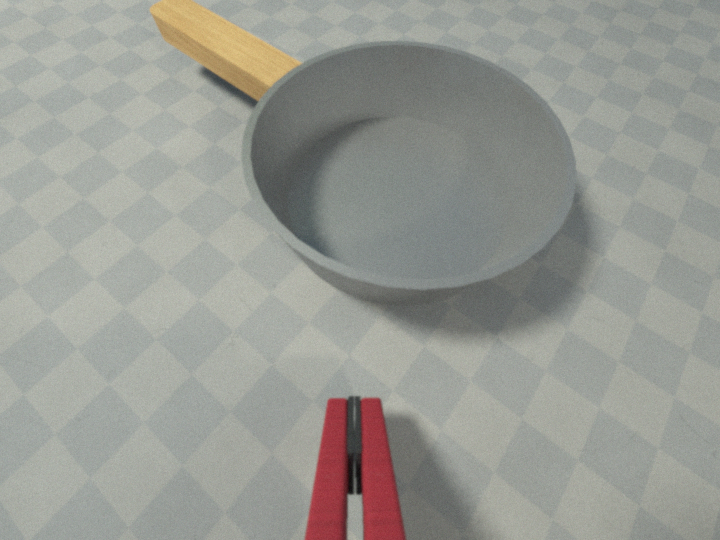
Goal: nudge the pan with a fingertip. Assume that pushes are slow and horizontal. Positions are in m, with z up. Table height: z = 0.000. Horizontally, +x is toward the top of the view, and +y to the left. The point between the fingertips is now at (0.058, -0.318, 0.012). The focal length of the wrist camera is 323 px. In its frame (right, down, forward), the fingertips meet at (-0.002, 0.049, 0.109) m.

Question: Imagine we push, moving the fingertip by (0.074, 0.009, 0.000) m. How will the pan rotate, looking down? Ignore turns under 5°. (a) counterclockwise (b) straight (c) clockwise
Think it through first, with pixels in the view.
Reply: The push goes from (354, 415) to (335, 229).
In the view, it goes mostly up.
The center of mass is at (385, 171).
The push's line passes left of the center of mass.
Pushing up, left of the center of mass, turns it clockwise.
Answer: c
